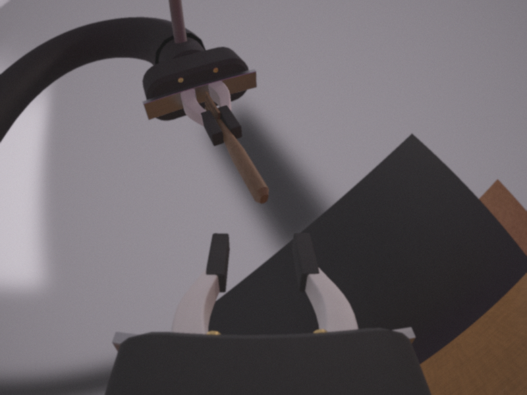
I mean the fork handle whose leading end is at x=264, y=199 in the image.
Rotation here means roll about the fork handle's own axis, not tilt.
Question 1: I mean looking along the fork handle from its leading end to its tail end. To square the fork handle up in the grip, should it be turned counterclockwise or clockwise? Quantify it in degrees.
counterclockwise, 9 degrees

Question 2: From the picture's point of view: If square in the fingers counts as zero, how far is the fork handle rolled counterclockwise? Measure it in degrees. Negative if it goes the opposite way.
-9

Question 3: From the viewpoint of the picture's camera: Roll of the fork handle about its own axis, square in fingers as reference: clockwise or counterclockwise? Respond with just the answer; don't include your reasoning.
clockwise

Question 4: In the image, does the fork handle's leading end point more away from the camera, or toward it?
toward
